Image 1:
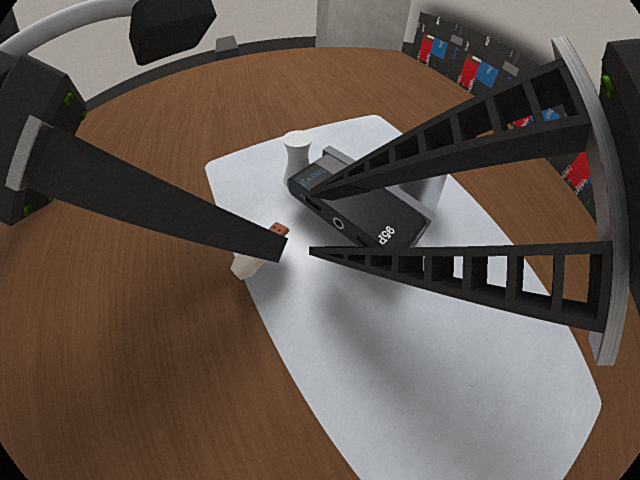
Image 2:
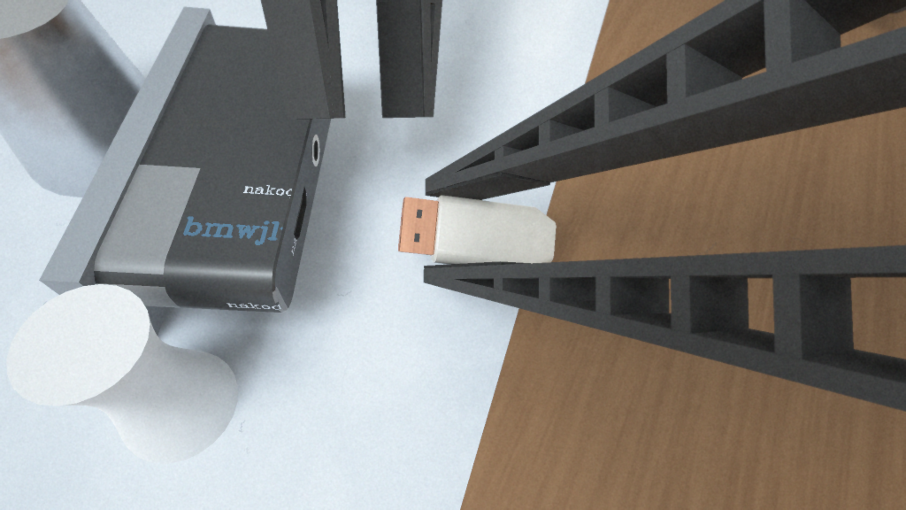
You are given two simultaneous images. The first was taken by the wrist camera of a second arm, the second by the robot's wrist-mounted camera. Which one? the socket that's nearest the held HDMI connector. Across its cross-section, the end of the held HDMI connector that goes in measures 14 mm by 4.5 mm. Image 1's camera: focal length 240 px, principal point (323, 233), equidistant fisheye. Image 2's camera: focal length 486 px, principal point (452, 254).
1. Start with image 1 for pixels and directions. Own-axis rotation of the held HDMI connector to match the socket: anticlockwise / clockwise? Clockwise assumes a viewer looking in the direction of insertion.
Clockwise
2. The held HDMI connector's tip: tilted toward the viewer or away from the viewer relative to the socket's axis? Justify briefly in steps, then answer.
If it were straight, the held HDMI connector would be seen about 71° from end-on
It's seen about 77° from end-on
Its tail end leans 77 - 71 = 6° away from the viewer, so its tip points toward the viewer
Final answer: Toward
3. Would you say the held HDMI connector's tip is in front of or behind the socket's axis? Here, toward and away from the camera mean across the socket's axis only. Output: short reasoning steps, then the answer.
Image 1: tip at (283, 226), socket at (312, 204)
Image 2: tip at (400, 224), socket at (301, 214)
Let g be the gap along the axis, d the offset away from image 1's camera, and s the offset downward in image 1
s ≈ -0.1 mm
In image 1 it looks 22.9 mm out along the axis: 0.88 g + 0.47 d = 22.9
In image 2 it looks 1.0 mm across the axis (down is positive): 0.91 d - 0.42 s = 1.0
Solving: g = 25.5 mm, d = 1.1 mm
Final answer: Behind
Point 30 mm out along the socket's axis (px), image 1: (278, 231)
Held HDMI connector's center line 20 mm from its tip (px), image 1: (260, 249)
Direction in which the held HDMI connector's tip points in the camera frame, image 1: [0.66, -0.68, 0.32]
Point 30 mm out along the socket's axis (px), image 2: (418, 221)
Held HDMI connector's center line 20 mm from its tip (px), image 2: (475, 233)
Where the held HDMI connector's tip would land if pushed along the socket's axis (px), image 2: (301, 219)
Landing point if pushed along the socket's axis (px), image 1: (312, 204)
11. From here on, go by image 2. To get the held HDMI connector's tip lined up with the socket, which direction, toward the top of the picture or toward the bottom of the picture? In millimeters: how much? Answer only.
1.0 mm up
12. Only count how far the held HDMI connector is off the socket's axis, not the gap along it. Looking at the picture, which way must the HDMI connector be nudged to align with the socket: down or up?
Up
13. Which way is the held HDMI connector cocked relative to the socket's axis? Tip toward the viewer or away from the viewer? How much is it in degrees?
8° toward
